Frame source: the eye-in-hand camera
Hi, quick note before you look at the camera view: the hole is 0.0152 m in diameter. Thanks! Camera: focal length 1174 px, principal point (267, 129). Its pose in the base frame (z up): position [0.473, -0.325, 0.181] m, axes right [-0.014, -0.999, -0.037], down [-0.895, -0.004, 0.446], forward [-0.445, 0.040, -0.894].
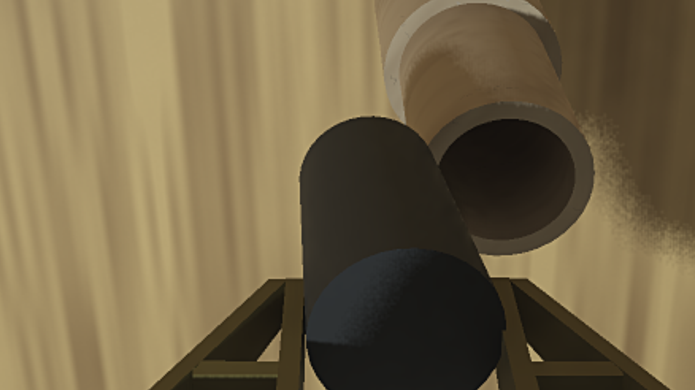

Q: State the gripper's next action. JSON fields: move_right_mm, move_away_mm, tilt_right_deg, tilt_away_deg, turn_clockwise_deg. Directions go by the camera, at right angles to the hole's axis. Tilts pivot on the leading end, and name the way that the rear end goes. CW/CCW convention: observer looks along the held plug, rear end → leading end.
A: {"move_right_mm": 14.0, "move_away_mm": 8.1, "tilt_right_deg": -4, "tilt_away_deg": 3, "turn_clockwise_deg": 0}

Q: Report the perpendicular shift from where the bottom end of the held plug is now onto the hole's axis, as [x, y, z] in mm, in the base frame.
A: [-4.9, -15.4, 0.0]

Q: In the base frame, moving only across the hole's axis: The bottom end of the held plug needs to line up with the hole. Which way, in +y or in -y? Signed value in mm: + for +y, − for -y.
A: -15

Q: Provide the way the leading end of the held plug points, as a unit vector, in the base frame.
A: [-0.06, 0.06, -1.00]
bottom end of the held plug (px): (367, 179)
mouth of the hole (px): (505, 181)
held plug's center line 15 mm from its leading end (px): (385, 251)
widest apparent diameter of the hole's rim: 141 px
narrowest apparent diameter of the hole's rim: 120 px
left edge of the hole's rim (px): (436, 193)
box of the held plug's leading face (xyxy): [299, 116, 436, 239]
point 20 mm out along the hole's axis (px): (535, 283)
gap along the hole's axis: 9 mm
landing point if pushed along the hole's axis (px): (364, 140)
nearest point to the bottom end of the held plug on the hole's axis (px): (517, 221)
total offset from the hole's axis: 16 mm
